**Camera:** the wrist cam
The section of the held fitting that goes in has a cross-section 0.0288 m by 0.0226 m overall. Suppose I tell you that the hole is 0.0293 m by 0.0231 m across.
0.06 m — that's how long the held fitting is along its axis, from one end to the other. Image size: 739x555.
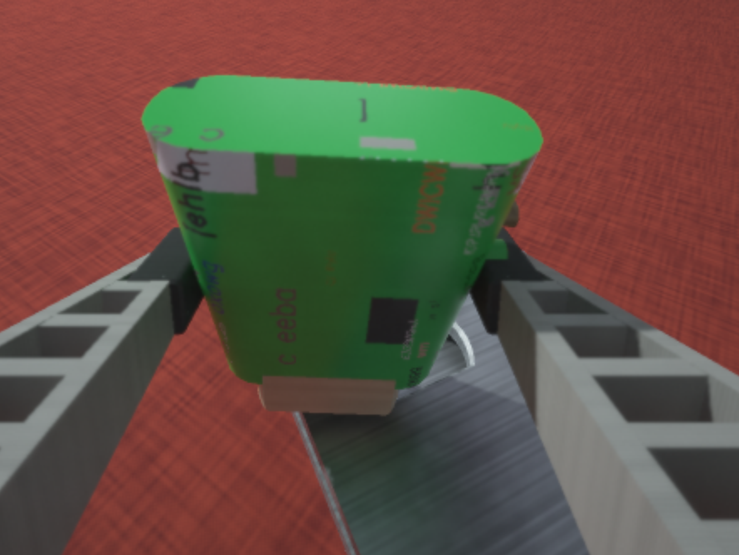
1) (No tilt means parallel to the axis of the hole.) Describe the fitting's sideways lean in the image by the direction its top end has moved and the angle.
Right, 4°
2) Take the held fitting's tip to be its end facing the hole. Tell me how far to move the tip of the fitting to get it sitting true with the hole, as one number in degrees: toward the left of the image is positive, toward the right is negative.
-4°
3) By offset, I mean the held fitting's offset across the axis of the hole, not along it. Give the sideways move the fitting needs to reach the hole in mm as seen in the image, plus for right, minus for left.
+15.5 mm
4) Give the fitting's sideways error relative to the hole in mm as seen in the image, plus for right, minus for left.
-15.5 mm
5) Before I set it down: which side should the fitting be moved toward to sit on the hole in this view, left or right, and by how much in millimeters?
Right, 15.5 millimeters
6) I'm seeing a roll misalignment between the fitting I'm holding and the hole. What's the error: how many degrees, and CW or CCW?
25° CW
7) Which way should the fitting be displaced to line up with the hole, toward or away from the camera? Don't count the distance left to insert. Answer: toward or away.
away
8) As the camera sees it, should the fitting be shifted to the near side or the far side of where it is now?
the far side
